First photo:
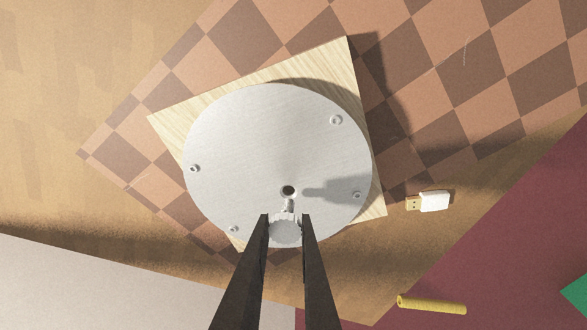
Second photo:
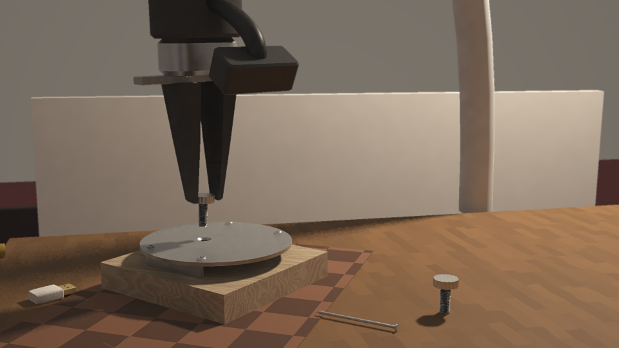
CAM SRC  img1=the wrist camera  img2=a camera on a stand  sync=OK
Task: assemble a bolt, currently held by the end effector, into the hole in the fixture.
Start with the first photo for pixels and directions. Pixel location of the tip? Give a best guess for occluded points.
[288, 202]
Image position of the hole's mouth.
[288, 192]
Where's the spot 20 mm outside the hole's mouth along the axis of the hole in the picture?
[286, 210]
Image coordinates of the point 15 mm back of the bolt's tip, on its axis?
[286, 217]
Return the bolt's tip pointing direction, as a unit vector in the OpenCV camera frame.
[0.06, -0.47, 0.88]
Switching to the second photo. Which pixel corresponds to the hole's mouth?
[204, 239]
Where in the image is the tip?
[202, 226]
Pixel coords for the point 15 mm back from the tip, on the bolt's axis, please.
[203, 208]
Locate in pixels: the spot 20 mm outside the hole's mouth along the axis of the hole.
[203, 216]
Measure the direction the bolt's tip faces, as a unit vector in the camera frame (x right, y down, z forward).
[-0.03, 0.99, 0.16]
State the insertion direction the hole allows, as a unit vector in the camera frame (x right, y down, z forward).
[0.00, 0.98, 0.18]
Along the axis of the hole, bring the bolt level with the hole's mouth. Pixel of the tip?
[203, 239]
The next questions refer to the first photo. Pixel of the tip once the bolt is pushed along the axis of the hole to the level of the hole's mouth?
[289, 192]
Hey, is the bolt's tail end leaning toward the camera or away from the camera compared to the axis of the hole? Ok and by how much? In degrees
0°
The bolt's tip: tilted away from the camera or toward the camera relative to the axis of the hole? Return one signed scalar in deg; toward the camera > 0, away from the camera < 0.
0
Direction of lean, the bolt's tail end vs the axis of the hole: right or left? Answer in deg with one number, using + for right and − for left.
-2
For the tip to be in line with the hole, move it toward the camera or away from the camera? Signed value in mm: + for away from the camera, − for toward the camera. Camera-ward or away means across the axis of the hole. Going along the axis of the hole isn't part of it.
-0.2
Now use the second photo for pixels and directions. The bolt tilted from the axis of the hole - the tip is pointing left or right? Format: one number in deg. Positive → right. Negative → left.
-2
